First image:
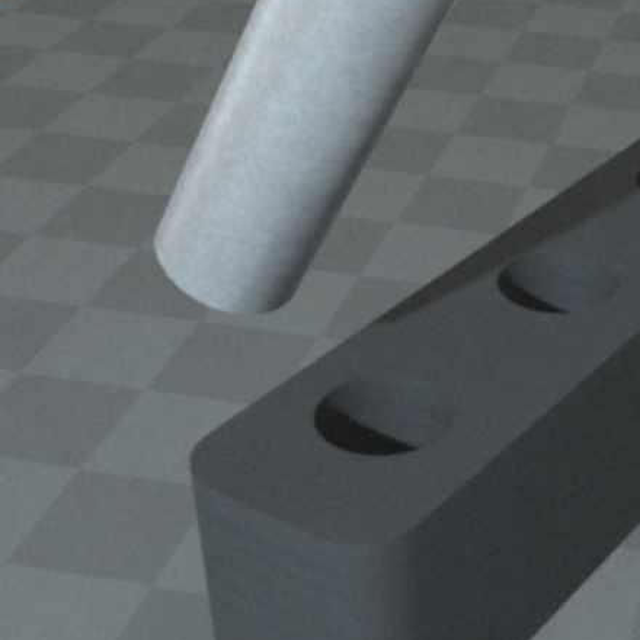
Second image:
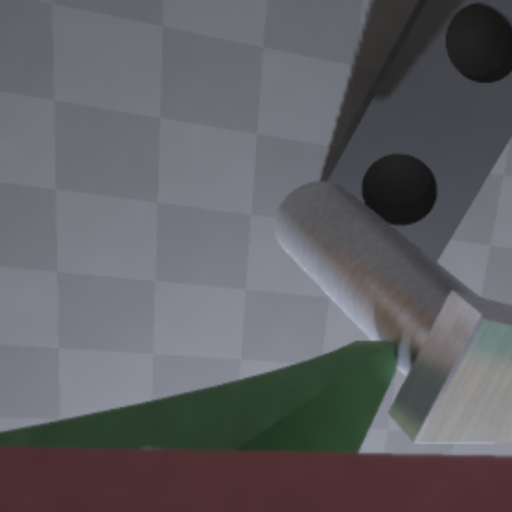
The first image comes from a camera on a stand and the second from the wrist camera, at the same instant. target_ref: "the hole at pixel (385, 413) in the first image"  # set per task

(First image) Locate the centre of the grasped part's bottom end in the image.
[224, 268]
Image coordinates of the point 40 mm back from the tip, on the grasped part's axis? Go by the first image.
[337, 36]
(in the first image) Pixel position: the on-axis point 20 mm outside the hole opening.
[377, 289]
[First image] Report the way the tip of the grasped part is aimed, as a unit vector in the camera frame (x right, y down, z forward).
[-0.48, 0.64, 0.60]
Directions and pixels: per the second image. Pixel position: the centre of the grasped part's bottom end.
[313, 217]
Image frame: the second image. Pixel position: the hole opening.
[400, 190]
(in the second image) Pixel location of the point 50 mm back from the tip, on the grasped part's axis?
[430, 324]
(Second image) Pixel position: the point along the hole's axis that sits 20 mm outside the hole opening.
[403, 210]
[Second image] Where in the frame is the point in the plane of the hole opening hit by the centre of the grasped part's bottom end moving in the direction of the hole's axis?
[320, 193]
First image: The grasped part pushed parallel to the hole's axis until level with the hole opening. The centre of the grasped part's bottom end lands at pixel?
[241, 410]
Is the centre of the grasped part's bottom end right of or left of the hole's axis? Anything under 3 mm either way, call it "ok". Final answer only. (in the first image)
left
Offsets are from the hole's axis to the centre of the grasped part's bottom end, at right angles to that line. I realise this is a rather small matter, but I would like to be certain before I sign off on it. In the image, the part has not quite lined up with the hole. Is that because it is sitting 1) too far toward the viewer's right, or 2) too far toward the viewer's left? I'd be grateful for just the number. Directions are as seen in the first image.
2
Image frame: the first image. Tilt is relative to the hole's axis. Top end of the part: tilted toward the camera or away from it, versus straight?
Toward
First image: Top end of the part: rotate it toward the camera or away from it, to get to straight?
Away
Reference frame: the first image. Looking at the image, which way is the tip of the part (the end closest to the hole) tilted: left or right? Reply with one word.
left
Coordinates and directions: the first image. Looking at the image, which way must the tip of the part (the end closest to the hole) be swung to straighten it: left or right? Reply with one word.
right
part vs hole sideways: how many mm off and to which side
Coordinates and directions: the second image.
19.8 mm, left
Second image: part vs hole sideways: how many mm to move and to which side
19.8 mm, right
